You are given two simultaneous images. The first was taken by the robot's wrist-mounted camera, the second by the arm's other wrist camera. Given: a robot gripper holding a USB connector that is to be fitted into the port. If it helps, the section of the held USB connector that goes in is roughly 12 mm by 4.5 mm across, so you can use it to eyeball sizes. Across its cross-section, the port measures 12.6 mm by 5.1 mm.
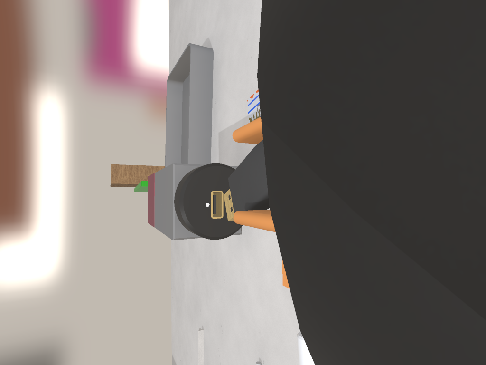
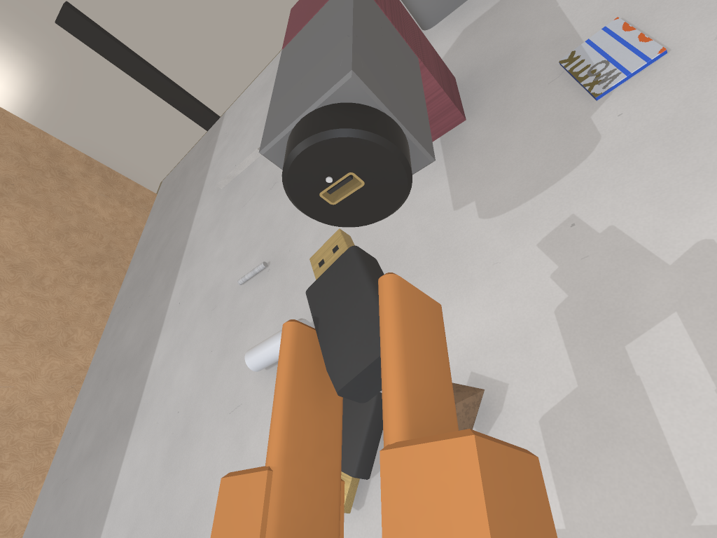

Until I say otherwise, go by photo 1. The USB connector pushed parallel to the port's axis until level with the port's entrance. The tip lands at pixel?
(211, 205)
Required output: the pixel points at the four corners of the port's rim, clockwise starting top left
(212, 192), (221, 192), (221, 216), (212, 217)
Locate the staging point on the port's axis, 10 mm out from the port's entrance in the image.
(224, 205)
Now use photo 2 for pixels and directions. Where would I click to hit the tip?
(329, 247)
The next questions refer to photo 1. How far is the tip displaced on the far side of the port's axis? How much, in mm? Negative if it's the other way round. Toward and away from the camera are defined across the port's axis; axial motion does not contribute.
-3
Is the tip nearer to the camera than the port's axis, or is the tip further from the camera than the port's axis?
Nearer
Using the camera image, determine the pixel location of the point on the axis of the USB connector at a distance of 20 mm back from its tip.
(250, 189)
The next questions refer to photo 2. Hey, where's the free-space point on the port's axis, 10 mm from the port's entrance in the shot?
(340, 213)
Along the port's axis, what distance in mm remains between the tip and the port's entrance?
24 mm
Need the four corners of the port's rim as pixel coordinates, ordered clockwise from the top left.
(321, 194), (351, 173), (362, 183), (332, 203)
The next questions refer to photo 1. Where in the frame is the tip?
(230, 207)
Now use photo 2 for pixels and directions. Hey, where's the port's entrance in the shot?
(341, 189)
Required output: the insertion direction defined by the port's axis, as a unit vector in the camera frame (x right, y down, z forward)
[0.00, -0.82, 0.58]
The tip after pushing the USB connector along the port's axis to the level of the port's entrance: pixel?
(333, 184)
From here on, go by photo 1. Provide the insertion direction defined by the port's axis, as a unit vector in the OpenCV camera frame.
[-0.44, 0.05, 0.89]
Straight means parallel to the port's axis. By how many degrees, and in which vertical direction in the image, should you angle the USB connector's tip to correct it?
22° up
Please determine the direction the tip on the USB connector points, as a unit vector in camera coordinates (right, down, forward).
[-0.41, 0.42, 0.81]
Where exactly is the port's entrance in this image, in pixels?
(217, 204)
